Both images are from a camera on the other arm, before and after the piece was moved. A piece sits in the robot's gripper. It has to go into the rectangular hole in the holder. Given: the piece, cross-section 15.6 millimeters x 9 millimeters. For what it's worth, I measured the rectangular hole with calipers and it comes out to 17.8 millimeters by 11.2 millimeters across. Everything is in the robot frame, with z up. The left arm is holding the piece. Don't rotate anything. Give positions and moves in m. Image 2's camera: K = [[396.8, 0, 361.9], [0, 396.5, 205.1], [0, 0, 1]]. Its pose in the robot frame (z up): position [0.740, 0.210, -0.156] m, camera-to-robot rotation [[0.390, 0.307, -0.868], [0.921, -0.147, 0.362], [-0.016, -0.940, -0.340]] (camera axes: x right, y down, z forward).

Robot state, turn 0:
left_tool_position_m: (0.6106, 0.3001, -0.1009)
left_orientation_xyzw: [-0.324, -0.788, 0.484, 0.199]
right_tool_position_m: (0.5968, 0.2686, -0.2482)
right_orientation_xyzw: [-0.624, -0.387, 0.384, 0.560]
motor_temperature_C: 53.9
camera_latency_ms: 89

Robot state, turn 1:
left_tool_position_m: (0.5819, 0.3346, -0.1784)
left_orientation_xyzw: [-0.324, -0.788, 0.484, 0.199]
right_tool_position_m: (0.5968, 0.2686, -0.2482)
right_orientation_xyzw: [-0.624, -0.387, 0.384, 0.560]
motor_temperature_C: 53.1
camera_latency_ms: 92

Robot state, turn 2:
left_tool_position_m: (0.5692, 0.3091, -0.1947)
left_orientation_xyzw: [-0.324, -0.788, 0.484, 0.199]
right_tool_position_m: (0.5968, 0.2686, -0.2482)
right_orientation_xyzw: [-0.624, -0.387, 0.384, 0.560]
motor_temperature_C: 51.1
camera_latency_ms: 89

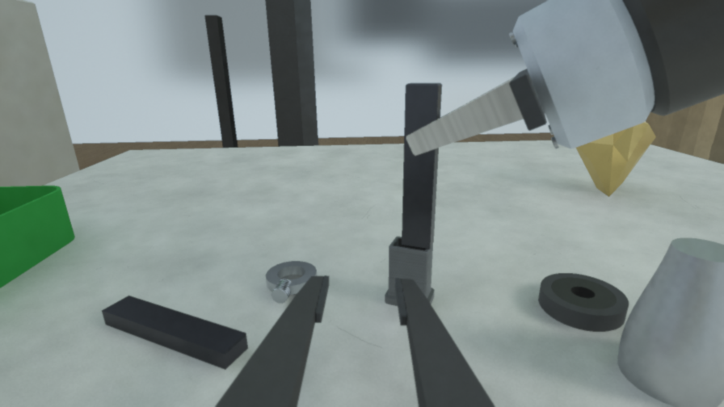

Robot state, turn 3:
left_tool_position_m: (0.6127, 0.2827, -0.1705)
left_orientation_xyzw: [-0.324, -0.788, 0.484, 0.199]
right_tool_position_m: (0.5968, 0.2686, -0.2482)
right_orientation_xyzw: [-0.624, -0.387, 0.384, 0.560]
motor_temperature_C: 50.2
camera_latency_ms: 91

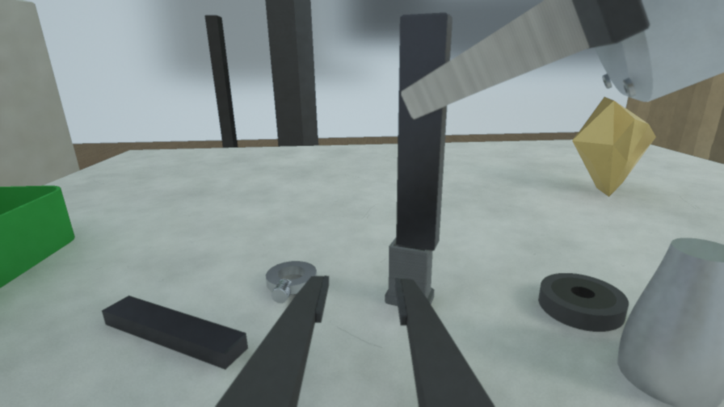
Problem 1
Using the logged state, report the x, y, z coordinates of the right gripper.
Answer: (0.5968, 0.2686, -0.2482)
